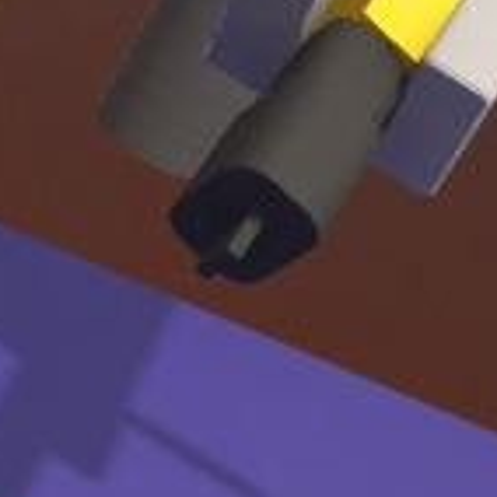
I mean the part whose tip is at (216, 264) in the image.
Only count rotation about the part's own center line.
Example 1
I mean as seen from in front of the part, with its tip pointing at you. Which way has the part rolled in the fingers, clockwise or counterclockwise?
clockwise
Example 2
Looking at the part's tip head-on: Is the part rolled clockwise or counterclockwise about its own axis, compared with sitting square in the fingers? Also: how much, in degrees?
clockwise, 16°
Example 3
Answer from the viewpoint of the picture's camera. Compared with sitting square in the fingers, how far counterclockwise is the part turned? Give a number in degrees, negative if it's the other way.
-16
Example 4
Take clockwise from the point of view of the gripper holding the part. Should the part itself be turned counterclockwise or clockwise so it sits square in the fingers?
clockwise
